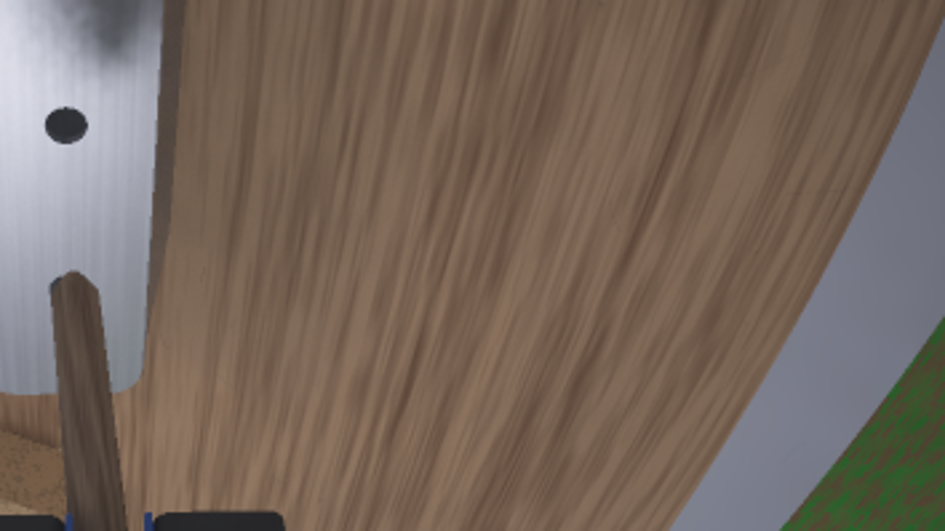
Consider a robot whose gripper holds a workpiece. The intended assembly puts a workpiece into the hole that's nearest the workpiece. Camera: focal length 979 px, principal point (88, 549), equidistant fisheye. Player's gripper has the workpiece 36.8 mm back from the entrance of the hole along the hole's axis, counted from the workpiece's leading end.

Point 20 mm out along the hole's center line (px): (65, 191)
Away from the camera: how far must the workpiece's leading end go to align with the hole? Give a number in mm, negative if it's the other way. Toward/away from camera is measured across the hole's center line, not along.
-2.8
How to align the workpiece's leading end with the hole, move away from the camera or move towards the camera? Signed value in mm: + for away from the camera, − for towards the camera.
-2.8
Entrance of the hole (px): (66, 125)
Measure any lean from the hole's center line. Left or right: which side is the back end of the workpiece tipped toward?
Right
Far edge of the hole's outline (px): (66, 144)
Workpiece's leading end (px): (73, 277)
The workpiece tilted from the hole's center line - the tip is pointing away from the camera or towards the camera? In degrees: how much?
Towards, 5.5 degrees
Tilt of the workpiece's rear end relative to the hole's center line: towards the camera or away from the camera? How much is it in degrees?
Away, 5.5 degrees
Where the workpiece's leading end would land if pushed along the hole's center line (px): (73, 140)
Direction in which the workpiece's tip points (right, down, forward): [-0.08, -0.85, 0.52]
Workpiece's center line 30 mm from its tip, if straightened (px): (73, 445)
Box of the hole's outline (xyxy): [44, 107, 87, 143]
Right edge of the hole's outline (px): (87, 126)
